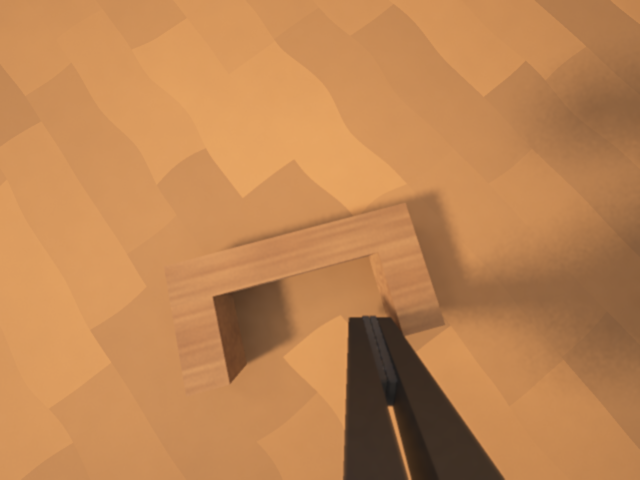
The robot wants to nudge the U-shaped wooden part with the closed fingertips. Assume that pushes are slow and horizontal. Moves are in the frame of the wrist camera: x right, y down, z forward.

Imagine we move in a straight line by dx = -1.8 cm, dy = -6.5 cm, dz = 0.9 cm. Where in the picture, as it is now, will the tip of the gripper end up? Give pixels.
[318, 154]

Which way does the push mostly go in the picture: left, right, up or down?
up

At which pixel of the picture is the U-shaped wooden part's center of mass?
[299, 277]

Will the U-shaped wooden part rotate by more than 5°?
Yes
